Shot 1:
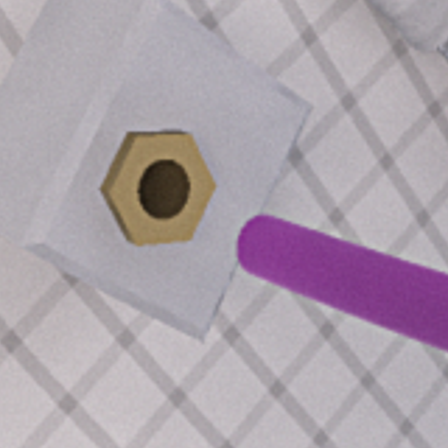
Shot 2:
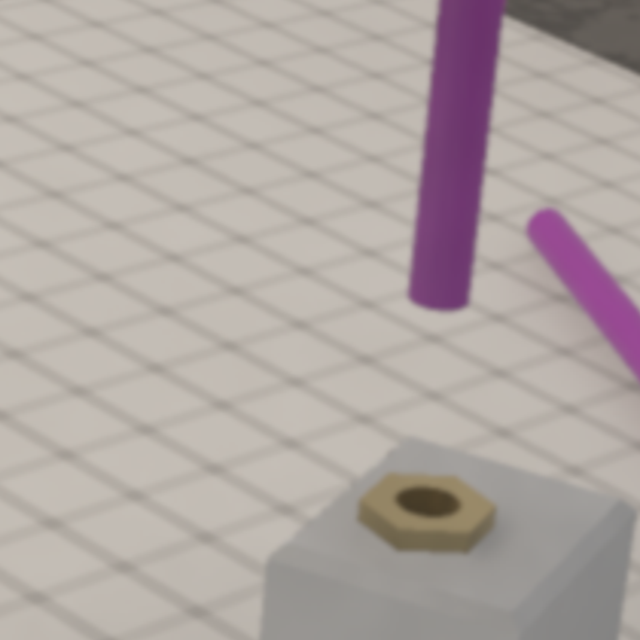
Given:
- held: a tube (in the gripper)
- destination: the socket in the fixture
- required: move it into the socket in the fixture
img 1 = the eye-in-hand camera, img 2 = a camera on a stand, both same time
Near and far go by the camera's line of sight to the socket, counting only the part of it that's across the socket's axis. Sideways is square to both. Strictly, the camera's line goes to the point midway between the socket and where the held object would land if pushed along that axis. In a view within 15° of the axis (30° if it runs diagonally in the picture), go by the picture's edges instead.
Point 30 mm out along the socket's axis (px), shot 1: (306, 242)
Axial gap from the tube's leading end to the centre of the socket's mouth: 24.3 mm
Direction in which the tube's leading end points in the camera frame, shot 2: [-0.15, 0.86, 0.49]
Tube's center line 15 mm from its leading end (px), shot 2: (453, 162)
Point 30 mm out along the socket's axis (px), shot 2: (457, 243)
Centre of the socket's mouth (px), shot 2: (428, 502)
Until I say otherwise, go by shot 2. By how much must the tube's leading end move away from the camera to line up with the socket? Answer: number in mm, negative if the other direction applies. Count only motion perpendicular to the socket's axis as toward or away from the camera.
1.6
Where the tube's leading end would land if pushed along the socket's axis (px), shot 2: (415, 507)
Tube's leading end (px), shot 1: (262, 245)
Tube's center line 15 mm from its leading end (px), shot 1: (348, 277)
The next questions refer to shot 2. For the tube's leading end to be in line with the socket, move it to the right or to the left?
Right
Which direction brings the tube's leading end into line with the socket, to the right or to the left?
Right
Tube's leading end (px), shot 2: (438, 298)
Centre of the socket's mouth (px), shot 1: (164, 189)
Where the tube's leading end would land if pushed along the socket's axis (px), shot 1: (152, 202)
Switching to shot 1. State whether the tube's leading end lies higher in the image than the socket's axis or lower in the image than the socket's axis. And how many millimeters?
1.9 mm lower
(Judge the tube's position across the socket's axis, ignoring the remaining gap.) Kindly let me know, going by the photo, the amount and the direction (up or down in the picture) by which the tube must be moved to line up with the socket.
Up, 1.9 mm
